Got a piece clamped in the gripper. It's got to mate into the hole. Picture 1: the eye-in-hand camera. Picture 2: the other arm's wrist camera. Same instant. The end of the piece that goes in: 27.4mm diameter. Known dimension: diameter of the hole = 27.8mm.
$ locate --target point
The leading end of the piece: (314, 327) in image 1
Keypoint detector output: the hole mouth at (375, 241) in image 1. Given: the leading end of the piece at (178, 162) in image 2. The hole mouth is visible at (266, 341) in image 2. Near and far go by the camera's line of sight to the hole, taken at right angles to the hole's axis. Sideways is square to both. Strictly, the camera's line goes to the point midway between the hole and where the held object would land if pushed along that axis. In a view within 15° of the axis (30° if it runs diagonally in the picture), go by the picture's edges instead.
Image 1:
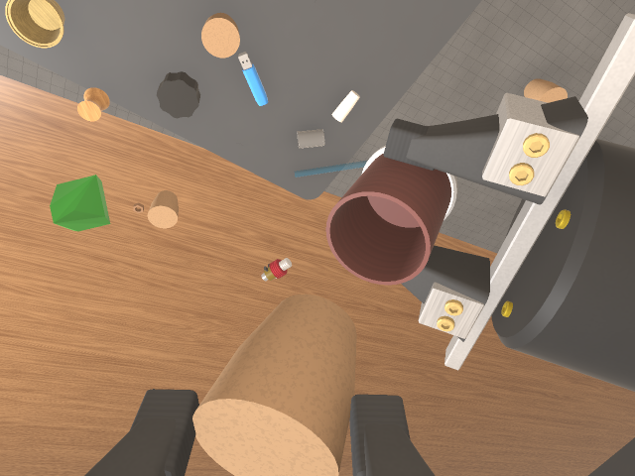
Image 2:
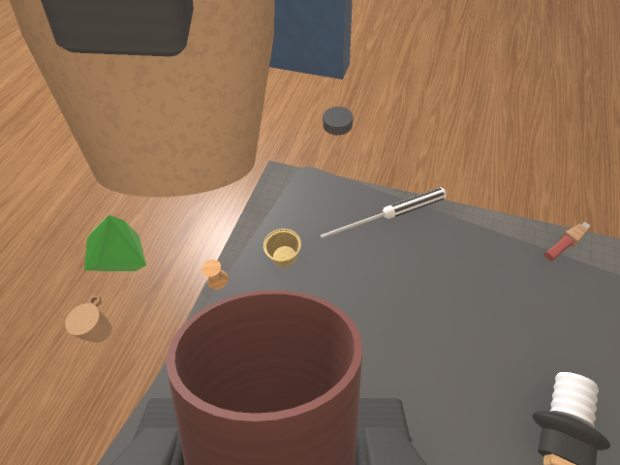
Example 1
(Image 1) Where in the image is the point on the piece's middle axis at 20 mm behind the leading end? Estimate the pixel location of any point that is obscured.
(286, 394)

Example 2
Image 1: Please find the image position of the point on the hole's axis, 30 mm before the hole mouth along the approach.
(334, 308)

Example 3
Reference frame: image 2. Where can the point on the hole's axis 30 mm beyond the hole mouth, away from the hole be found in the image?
(256, 154)

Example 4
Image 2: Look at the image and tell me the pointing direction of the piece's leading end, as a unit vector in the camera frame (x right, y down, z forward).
[-0.03, 0.85, 0.52]

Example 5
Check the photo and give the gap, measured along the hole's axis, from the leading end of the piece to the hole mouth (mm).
27.8

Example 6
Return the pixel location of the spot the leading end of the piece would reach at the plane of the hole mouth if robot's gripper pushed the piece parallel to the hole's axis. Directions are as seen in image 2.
(200, 325)

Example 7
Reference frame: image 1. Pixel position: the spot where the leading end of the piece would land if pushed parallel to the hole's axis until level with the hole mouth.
(353, 266)

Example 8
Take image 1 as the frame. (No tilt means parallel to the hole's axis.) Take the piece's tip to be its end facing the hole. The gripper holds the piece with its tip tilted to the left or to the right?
The tip is tilted to the left.

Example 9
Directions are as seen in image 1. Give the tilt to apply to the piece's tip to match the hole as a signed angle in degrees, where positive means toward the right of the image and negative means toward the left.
+7°

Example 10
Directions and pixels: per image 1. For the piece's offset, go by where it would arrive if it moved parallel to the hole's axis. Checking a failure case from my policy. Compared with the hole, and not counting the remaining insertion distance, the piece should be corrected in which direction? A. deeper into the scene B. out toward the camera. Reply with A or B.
B

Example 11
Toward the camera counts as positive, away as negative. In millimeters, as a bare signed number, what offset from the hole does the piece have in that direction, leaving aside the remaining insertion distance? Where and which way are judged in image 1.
-12.2

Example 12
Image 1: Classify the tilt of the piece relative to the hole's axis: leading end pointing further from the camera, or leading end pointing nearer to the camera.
further

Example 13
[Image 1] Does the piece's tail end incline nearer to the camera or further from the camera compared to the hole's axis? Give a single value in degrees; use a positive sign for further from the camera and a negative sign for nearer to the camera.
-3
